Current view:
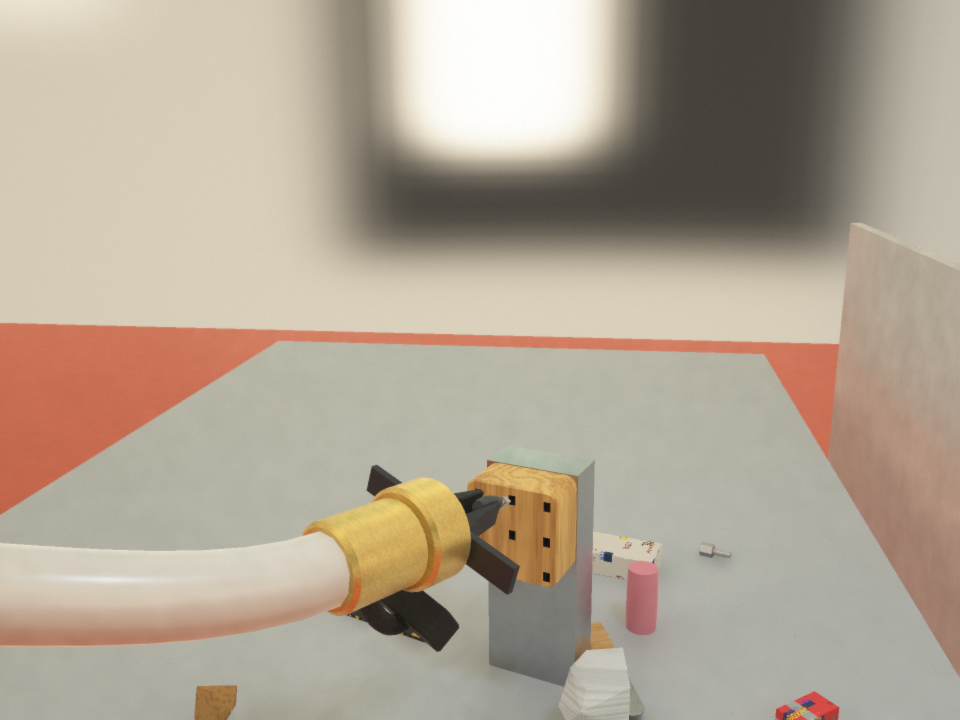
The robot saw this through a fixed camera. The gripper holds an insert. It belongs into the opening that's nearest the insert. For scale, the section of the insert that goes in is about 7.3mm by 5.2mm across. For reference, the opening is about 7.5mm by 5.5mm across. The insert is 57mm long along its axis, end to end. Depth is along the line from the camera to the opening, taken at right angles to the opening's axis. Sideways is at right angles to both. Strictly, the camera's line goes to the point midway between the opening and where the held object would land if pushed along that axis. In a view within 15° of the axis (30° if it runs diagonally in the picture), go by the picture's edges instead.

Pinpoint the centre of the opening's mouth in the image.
[512, 500]

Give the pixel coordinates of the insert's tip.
[505, 502]

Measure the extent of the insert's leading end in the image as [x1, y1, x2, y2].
[499, 496, 511, 508]

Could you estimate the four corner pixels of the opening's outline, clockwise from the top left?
[508, 495], [515, 496], [515, 505], [508, 504]

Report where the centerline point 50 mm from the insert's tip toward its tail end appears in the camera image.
[480, 505]

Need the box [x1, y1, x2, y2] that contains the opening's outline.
[508, 495, 515, 505]

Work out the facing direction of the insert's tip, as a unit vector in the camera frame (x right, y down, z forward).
[0.37, 0.11, 0.92]

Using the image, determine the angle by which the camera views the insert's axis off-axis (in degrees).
20°

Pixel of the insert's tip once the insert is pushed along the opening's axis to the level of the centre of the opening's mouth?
[512, 496]

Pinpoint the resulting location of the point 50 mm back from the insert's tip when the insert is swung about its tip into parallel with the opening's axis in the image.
[474, 529]

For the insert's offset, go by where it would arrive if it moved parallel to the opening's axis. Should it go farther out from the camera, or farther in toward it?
Farther out from the camera, 3 mm.

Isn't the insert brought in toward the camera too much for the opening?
Yes

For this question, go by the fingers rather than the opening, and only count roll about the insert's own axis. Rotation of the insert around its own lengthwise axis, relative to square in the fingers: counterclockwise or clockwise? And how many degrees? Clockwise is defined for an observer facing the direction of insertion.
Hard to tell from this view: probably between 21° clockwise and 9° counterclockwise. I'd look again from closer, or from another side.

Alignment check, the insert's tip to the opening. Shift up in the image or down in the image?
down

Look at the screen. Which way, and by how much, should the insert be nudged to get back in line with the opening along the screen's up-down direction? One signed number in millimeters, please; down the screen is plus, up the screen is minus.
+2 mm

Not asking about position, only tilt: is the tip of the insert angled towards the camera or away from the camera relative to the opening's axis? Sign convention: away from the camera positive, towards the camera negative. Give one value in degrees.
+17

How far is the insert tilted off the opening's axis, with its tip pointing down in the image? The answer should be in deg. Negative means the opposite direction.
+11

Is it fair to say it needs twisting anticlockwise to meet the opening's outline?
Yes

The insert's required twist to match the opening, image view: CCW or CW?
CCW
